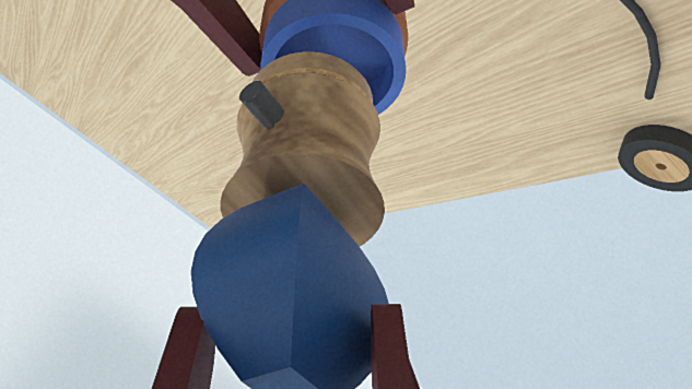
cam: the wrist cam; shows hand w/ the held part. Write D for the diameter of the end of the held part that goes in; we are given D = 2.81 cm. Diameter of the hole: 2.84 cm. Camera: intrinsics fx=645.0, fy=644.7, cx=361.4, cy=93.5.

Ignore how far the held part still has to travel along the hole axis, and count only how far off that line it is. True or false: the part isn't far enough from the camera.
False
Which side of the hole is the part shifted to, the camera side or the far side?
The far side, 1.7 mm.
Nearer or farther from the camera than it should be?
farther
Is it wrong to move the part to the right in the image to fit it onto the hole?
No
